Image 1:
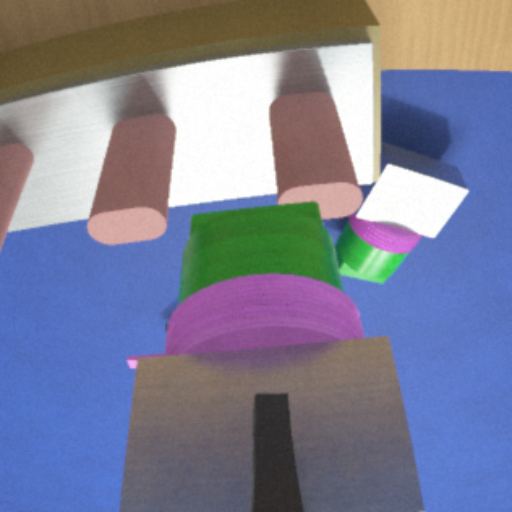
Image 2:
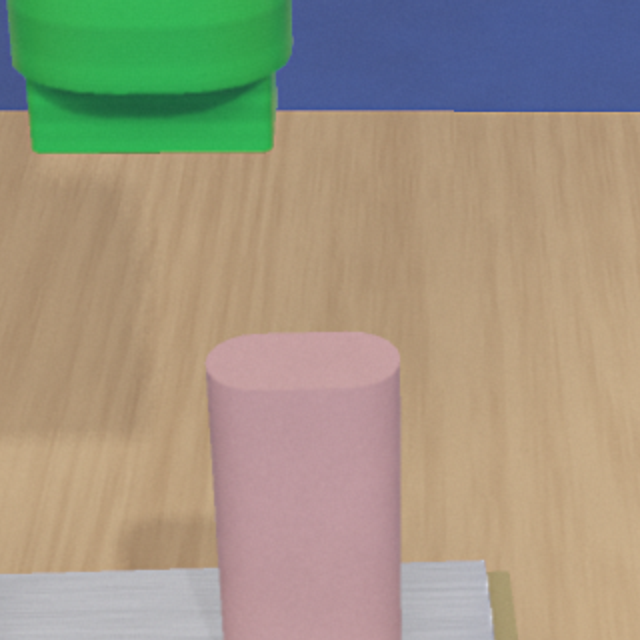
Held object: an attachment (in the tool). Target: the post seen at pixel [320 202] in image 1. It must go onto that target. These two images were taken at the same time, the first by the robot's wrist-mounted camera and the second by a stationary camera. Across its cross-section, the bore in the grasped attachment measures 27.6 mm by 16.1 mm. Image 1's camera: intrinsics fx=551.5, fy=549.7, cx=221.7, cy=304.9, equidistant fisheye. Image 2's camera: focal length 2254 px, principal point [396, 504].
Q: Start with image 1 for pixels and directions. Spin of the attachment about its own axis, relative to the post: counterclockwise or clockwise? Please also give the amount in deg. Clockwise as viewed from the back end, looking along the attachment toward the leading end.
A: Clockwise, 1°
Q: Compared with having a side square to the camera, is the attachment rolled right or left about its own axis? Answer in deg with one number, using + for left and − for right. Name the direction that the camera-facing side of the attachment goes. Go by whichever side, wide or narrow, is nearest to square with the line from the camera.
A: 3
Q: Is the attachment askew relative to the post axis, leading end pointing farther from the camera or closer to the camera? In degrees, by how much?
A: Farther, 5°
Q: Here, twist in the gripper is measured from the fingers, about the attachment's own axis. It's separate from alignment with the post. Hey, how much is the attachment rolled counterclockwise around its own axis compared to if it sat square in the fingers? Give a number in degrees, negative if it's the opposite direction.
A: 9
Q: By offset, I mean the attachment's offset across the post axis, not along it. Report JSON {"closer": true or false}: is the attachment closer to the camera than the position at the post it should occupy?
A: {"closer": true}
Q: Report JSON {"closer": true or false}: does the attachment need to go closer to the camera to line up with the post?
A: {"closer": false}
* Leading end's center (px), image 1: [258, 237]
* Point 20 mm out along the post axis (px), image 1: [329, 250]
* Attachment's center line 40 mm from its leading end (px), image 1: [265, 368]
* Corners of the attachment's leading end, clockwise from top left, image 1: [189, 213], [318, 199], [321, 259], [203, 271]
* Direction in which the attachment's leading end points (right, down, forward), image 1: [0.01, -0.73, 0.68]
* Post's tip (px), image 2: [302, 360]
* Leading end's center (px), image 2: [157, 126]
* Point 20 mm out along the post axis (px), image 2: [298, 225]
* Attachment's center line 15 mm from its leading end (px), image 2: [151, 14]
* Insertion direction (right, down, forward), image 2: [0.01, 0.81, 0.58]
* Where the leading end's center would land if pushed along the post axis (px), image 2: [170, 305]
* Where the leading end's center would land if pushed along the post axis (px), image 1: [254, 170]
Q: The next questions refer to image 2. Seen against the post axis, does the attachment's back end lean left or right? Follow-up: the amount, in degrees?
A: Right, 1°
